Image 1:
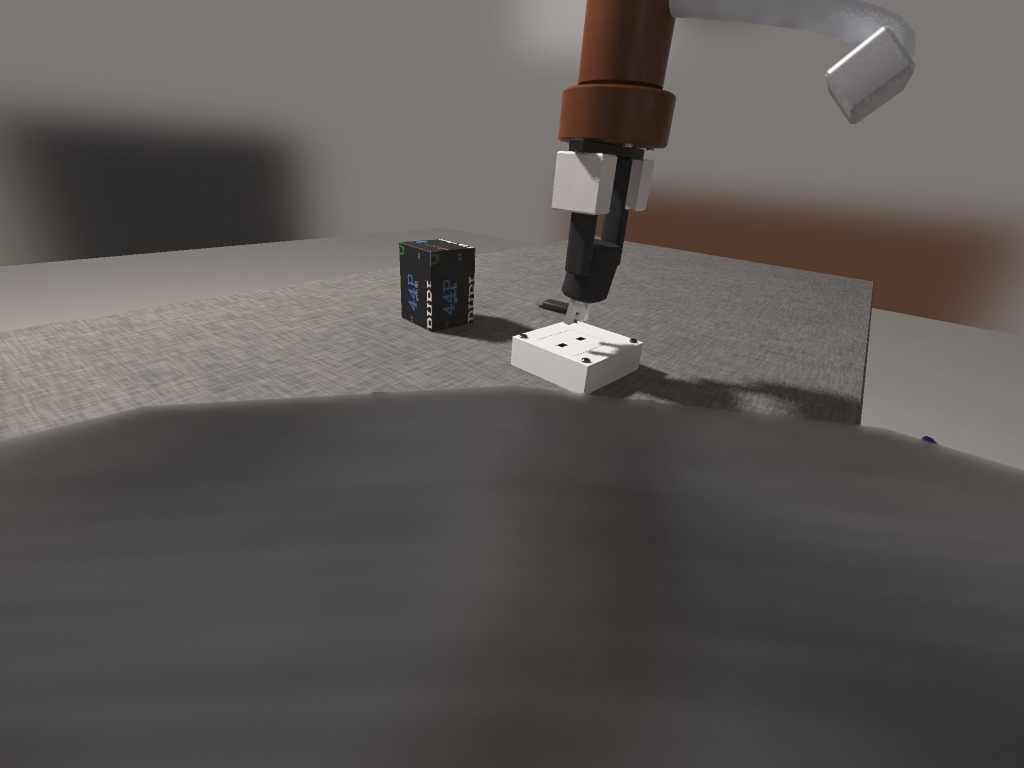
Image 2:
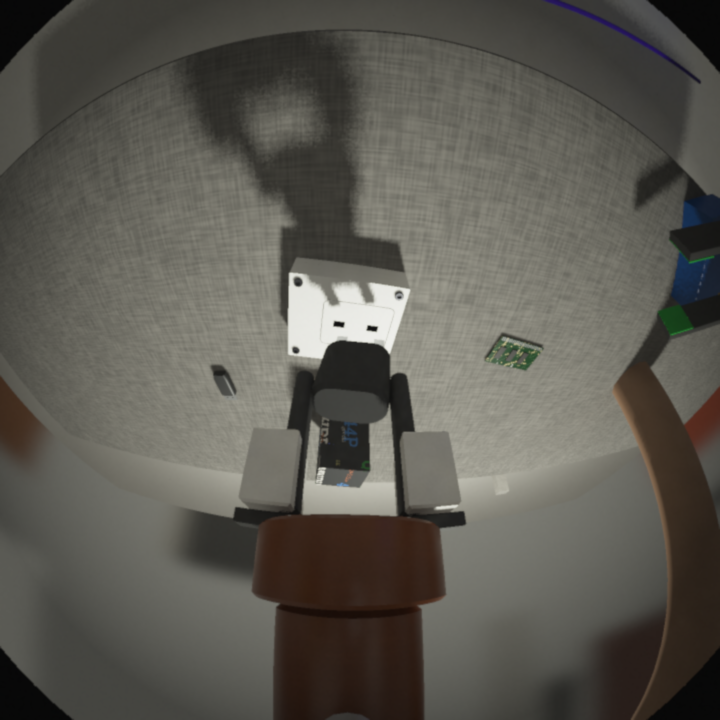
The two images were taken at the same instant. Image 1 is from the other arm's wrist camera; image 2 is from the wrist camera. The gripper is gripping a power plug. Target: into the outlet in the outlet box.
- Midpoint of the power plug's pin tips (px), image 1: [575, 322]
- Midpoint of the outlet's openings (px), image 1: [571, 341]
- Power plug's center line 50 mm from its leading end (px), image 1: [597, 251]
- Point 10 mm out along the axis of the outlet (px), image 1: [573, 328]
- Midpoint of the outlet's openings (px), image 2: [355, 326]
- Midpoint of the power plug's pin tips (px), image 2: [360, 340]
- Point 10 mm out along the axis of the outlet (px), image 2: [355, 336]
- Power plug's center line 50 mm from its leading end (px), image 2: [350, 398]
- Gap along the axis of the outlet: 16.2 mm
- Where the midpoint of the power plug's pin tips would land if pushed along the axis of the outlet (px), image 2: [360, 323]
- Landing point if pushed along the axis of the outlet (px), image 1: [572, 343]

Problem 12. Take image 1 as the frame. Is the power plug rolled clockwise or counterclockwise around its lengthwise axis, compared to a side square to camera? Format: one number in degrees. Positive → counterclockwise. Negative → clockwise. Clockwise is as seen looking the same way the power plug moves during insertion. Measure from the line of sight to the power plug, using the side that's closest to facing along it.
-23.9

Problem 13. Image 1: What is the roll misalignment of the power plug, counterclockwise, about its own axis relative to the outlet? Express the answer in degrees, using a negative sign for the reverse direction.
7.6

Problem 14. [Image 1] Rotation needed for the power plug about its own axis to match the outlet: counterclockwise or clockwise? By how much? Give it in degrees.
Clockwise, 7.6 degrees

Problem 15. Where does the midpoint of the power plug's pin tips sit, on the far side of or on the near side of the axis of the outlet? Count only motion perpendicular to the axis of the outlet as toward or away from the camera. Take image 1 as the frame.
Near side

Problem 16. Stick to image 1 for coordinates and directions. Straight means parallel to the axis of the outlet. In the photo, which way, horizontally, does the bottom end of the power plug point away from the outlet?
Left

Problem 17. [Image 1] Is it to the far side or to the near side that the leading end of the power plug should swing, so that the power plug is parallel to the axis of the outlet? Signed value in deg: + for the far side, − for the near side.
2.2

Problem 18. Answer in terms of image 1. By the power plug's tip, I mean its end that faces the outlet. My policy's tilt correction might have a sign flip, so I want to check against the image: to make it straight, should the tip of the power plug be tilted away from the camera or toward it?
The tip should be tilted away from the camera.

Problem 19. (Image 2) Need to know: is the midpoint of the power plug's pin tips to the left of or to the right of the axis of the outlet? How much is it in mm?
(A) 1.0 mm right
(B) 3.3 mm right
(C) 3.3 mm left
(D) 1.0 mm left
B
